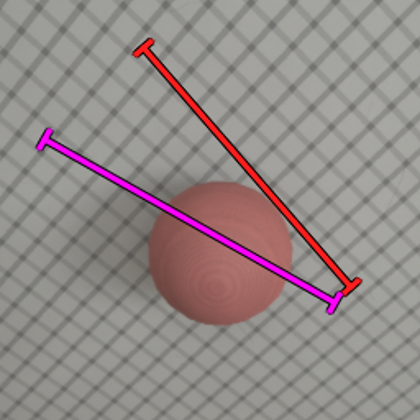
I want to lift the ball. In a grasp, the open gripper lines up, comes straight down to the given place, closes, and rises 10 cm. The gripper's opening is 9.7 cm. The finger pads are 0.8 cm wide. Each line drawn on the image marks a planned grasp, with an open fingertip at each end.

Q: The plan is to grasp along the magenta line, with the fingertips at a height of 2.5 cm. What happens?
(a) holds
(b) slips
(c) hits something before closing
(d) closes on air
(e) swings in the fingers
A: a
